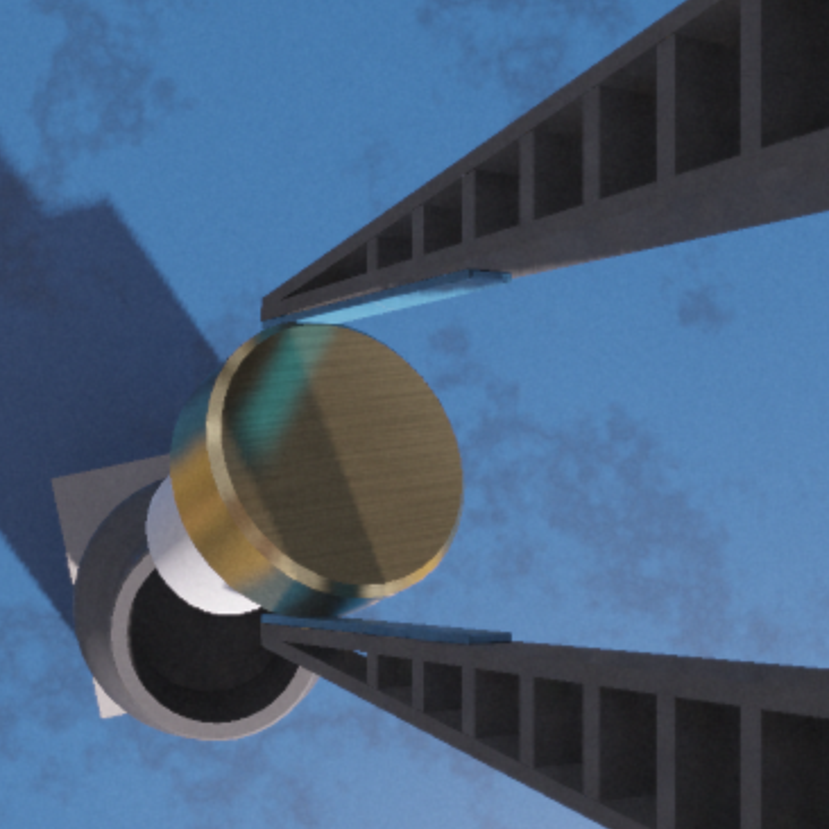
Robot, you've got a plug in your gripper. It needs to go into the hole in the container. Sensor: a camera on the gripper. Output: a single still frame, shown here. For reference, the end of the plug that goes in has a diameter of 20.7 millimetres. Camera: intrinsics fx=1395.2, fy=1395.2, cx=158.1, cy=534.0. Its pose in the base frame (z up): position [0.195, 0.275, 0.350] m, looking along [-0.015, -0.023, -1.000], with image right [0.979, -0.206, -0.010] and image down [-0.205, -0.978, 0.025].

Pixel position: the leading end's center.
(219, 537)
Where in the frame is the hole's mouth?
(215, 634)
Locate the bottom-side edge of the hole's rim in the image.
(215, 723)
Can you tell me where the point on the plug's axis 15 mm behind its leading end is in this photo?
(280, 495)
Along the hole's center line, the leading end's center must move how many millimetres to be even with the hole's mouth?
Can't tell exactly when looking along the axis: about 0 to 15 mm. A look from the side would settle it.
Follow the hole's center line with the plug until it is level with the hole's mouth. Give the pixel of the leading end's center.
(218, 536)
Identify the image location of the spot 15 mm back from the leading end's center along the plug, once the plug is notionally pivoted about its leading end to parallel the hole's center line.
(224, 541)
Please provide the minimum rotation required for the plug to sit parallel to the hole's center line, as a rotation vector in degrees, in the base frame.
[14, -27, 0]
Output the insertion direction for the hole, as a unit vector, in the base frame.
[0.00, 0.00, -1.00]
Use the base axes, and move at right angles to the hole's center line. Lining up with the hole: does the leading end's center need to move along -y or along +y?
-y
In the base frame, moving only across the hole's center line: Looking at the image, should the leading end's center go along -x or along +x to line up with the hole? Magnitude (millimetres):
2.7 mm -x
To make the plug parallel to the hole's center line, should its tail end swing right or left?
left
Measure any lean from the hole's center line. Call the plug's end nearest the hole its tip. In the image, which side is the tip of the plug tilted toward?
Left
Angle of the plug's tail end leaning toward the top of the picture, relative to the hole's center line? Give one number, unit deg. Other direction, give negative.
18
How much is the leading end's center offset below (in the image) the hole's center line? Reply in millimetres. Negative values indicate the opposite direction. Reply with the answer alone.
-11.6
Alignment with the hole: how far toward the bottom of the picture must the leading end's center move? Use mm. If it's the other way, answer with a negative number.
11.6
